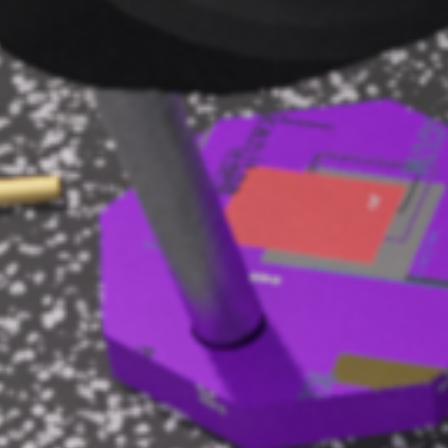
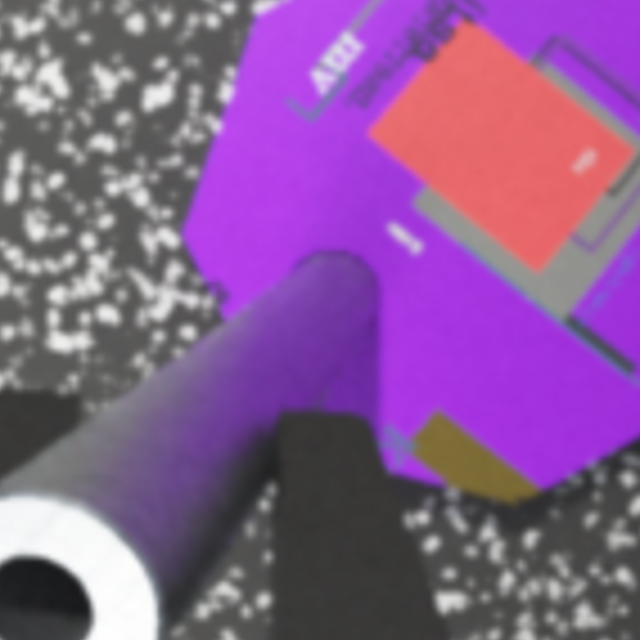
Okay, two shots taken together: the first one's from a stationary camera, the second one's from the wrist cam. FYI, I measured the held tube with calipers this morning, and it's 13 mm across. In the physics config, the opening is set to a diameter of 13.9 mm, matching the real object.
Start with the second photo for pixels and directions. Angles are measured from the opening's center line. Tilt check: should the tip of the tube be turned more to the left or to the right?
left

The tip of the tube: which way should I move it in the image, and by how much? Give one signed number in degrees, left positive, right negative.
9.3°

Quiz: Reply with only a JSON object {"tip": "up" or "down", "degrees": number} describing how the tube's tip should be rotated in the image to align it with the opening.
{"tip": "down", "degrees": 3.1}

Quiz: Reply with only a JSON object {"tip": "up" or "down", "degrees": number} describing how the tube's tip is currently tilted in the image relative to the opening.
{"tip": "up", "degrees": 3.1}

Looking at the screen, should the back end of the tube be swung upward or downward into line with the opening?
upward
